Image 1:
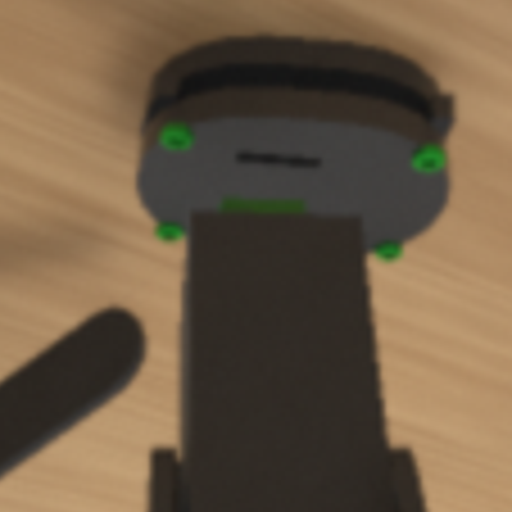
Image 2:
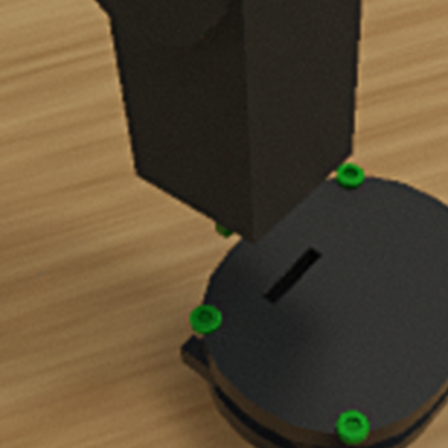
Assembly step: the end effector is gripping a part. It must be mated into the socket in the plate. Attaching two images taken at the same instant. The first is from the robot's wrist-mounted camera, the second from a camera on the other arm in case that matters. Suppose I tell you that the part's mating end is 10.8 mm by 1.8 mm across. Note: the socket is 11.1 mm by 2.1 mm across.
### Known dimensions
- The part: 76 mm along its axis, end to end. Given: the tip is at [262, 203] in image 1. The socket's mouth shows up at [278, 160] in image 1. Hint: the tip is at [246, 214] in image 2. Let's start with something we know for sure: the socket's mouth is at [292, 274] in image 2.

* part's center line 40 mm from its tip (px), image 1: [278, 501]
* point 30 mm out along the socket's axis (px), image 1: [272, 360]
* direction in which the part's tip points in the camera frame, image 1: [0.03, -0.78, 0.62]
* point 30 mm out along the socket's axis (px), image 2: [304, 133]
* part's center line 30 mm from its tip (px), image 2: [236, 27]
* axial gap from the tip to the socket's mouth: 11.3 mm
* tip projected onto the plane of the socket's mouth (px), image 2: [246, 261]
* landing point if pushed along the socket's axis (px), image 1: [265, 131]

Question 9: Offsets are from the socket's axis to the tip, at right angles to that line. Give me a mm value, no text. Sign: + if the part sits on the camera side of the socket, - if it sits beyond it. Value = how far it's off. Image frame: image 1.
6.9

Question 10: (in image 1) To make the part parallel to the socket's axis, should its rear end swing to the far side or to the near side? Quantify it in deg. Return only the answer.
far side, 6 degrees

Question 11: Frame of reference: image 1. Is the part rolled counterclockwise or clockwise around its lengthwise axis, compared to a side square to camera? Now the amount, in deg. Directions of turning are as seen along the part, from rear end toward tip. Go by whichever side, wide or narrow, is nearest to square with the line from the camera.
clockwise, 8 degrees

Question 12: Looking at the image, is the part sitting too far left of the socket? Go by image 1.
Yes

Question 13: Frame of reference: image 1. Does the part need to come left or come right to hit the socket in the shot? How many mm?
Right, 1.9 mm
